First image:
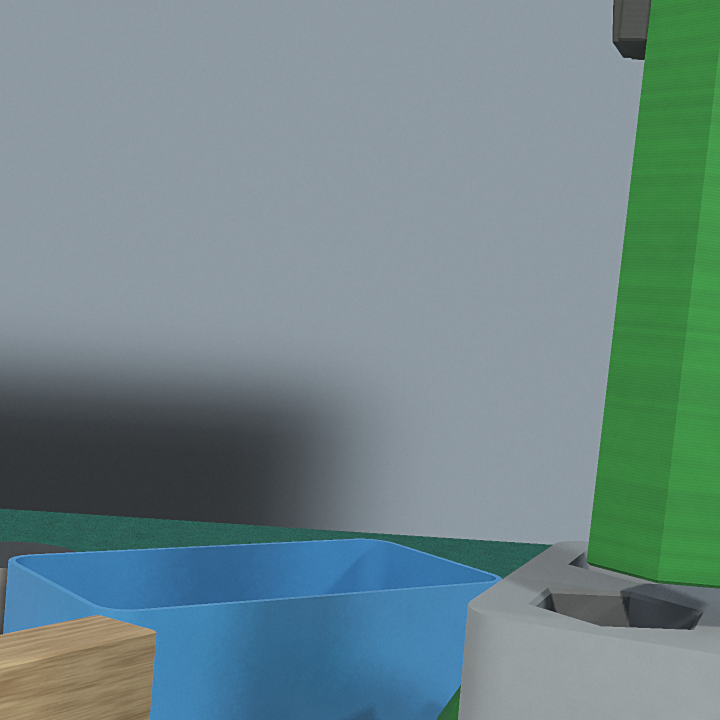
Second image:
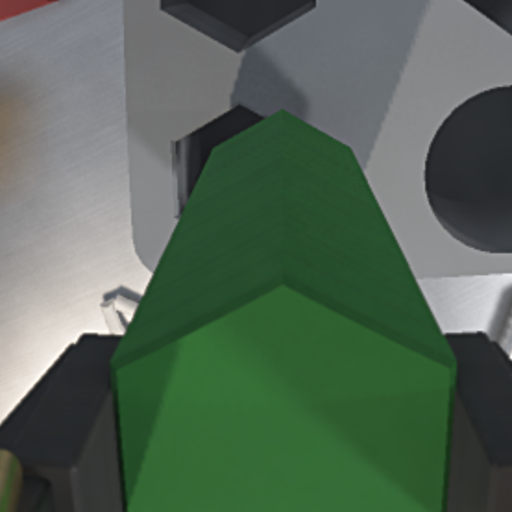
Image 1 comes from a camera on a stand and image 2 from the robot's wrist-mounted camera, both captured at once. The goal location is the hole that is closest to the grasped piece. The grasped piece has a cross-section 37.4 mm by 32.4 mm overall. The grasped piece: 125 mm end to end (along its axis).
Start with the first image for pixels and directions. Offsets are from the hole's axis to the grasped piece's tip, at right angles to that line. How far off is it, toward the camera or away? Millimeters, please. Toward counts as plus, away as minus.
+0.9 mm
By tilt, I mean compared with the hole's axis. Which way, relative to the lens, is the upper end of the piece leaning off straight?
Away from the lens
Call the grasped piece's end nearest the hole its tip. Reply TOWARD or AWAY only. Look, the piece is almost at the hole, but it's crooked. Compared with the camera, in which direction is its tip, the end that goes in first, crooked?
TOWARD
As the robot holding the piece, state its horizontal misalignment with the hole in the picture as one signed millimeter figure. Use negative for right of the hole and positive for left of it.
-10.3 mm
